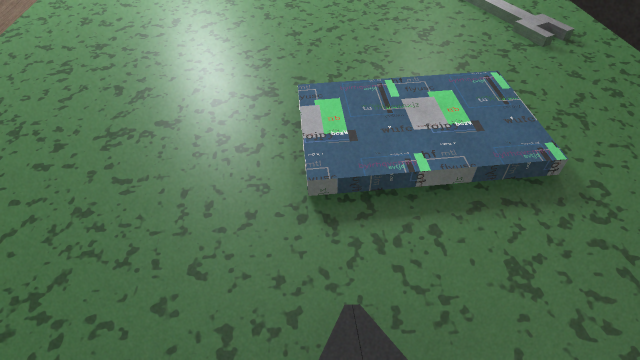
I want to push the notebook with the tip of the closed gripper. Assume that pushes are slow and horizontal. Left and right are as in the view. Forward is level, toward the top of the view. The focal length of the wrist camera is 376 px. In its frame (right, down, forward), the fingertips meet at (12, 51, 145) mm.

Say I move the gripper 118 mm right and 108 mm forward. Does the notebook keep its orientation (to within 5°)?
No

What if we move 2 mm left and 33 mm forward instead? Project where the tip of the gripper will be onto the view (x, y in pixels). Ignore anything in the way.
(343, 239)

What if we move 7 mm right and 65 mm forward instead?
(359, 186)

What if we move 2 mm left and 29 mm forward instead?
(344, 247)
